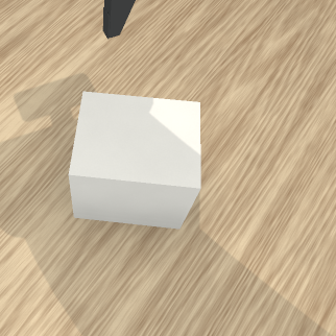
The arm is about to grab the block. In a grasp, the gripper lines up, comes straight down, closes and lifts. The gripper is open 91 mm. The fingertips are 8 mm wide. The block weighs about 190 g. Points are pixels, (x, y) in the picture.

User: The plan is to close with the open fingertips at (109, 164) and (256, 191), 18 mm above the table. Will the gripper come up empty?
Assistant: Yes
